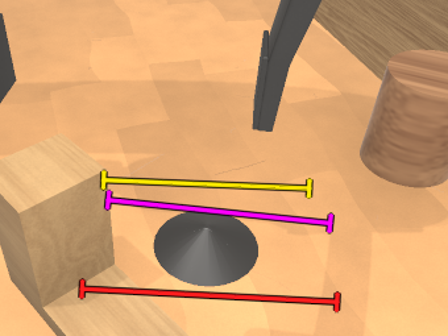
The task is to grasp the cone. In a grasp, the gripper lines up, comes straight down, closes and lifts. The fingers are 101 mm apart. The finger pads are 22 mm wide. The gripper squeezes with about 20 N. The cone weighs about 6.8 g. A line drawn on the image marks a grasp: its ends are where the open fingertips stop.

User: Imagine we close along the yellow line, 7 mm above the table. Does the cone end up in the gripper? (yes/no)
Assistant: no
